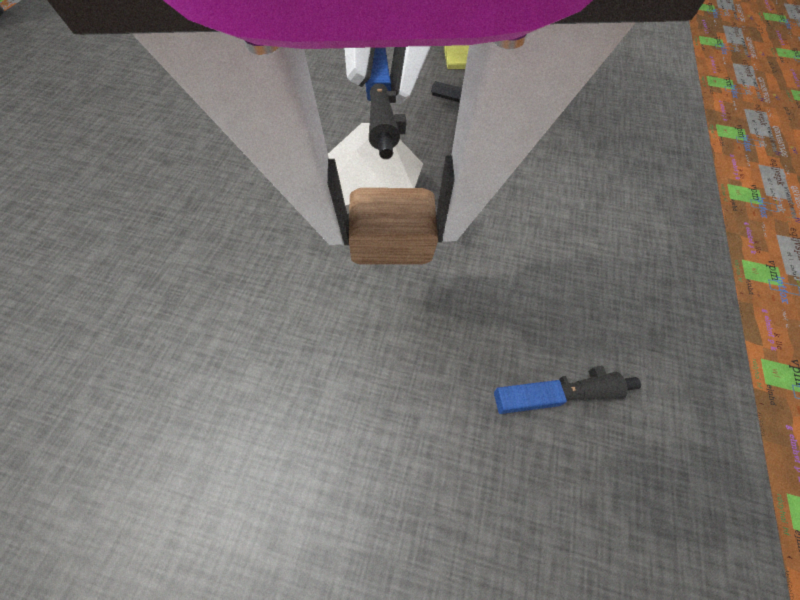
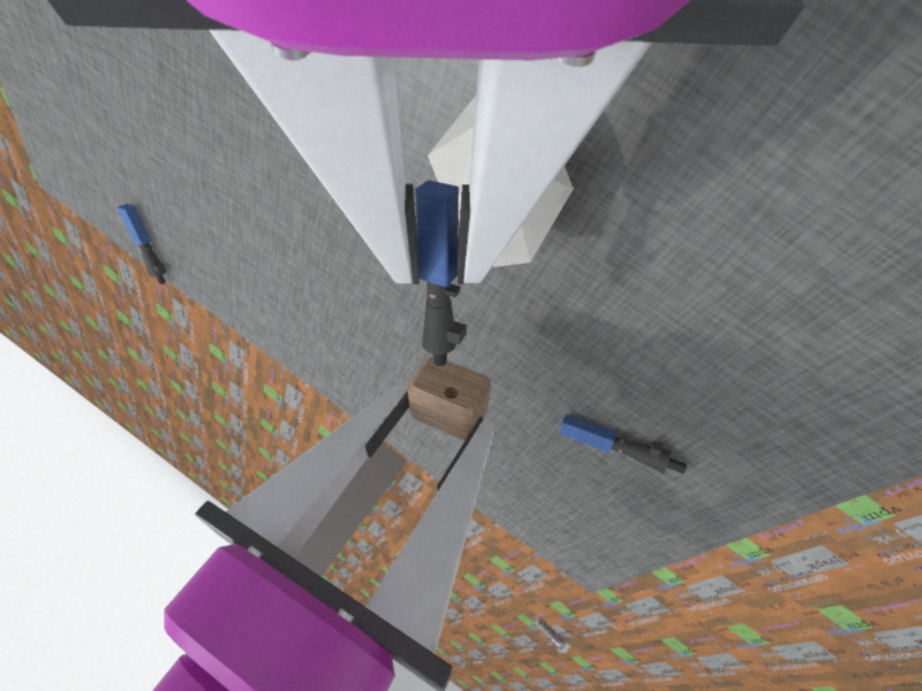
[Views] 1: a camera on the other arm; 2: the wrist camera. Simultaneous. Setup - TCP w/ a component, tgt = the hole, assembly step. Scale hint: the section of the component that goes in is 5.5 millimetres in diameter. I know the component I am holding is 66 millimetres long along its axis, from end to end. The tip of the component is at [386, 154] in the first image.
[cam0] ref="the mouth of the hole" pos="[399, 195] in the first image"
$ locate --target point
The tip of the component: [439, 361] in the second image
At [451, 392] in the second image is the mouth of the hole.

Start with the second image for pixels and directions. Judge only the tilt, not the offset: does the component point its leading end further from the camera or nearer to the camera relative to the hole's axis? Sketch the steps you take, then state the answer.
Leading end at [439, 361]
50 mm back along its center line: [437, 240]
If it were straight, that would be at [439, 251]
The difference has a component of 12.1 px further from the camera
At about 2.03 px/mm, that's 12.1 / 2.03 = 6.0 mm
Its back end leans asin(6.0 / 50) = 7° that way, so its leading end points nearer to the camera
So: Nearer
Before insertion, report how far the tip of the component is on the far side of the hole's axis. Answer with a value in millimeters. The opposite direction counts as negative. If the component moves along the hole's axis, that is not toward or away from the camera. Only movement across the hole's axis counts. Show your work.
The second image: leading end at [439, 361], hole at [451, 392]
The first image: leading end at [386, 154], hole at [399, 195]
Let g be the gap along the axis, d the offset away from the second image's camera, and s the offset to the right in the second image
s ≈ -4.6 mm
In the second image it looks 11.5 mm out along the axis: 0.59 g + 0.81 d + 0.02 s = 11.5
In the first image it looks 15.3 mm out along the axis: 0.8 g - 0.51 d - 0.31 s = 15.3
Solving: g = 18.1 mm, d = 1.1 mm
So: 1.1
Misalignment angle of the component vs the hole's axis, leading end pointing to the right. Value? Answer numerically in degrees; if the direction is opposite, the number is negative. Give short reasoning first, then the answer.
Leading end at [439, 361]
50 mm back along its center line: [437, 240]
If it were straight, that would be at [439, 251]
The difference has a component of 1.5 px to the left
At about 3.4 px/mm, that's 1.5 / 3.4 = 0.4 mm
Its back end leans asin(0.4 / 50) = 0° that way
So: 0
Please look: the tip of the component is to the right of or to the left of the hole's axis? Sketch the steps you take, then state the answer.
Leading end at [439, 361], hole at [451, 392]
Gap along the axis ≈ 18.2 mm
Pushed straight in, it lands at [439, 390]
Its miss has a component of 11.3 px to the left
Scale that way ≈ 2.48 px/mm
Offset = 11.3 / 2.48 = 4.6 mm
So: Left
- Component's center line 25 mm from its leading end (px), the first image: [381, 110]
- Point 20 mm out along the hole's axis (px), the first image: [398, 152]
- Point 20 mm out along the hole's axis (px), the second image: [452, 361]
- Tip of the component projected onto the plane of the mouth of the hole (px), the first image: [387, 193]
